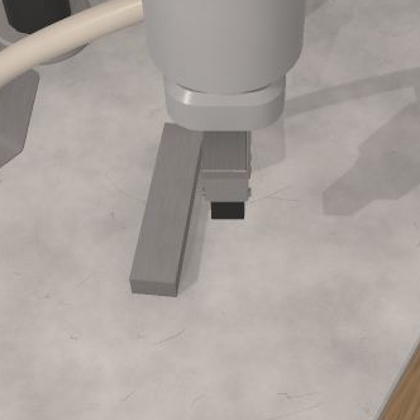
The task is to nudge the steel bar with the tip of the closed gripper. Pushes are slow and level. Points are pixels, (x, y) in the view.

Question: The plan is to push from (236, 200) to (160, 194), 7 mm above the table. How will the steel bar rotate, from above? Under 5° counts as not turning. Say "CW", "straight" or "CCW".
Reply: CCW
